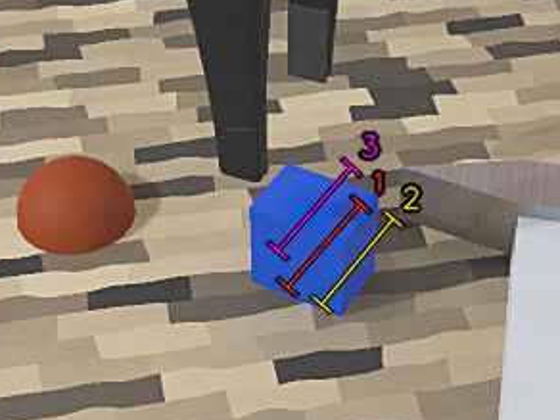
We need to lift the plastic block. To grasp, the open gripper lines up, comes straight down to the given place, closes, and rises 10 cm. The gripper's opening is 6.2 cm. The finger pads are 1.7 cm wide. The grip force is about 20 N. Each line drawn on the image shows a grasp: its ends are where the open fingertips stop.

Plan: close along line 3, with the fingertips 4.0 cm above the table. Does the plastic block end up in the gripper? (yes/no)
yes
